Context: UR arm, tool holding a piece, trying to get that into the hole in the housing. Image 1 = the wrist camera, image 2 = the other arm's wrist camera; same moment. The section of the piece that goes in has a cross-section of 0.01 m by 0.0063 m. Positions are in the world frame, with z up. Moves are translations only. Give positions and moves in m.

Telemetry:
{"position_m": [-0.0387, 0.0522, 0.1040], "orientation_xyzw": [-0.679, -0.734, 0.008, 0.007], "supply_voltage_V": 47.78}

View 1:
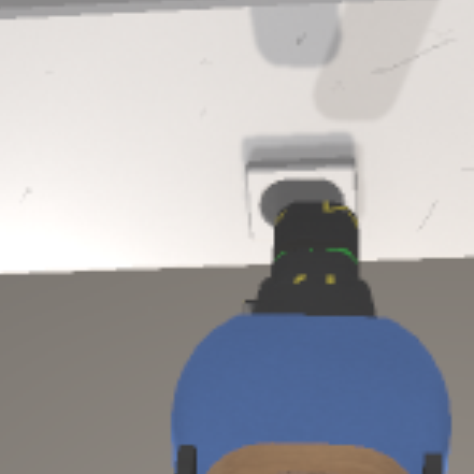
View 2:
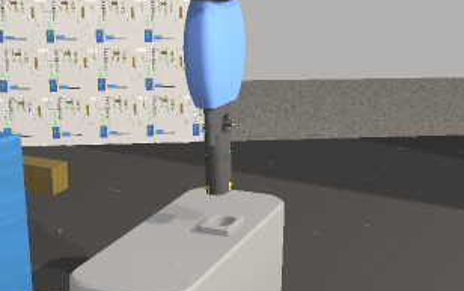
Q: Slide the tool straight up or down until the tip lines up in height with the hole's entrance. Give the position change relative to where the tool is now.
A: [0.0000, 0.0000, -0.0088]
